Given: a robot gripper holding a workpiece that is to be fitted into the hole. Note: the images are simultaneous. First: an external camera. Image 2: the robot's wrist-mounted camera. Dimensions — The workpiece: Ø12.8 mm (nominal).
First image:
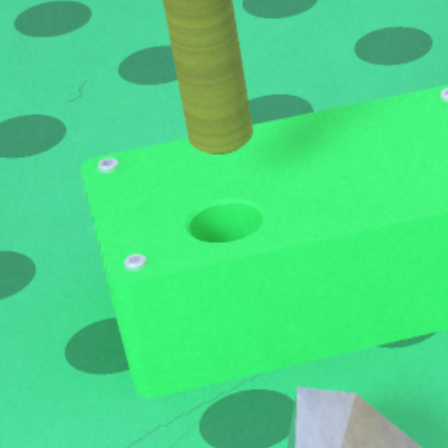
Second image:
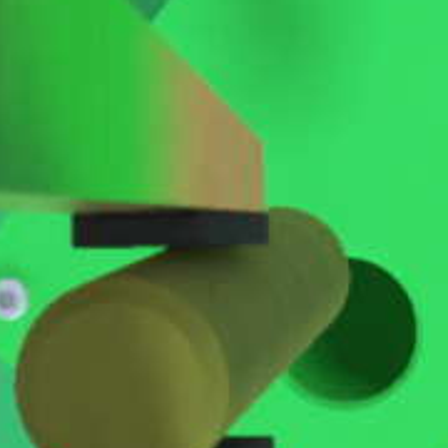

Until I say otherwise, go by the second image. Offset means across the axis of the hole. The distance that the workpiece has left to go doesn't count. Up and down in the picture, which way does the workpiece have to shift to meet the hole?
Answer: Down
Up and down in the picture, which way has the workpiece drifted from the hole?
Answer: Up
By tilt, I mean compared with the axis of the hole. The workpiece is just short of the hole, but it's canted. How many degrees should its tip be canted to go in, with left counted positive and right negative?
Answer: -5°
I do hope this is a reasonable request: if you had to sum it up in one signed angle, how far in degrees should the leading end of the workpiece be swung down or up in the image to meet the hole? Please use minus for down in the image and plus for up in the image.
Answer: -4°
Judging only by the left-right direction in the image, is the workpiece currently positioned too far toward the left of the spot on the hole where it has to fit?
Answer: Yes
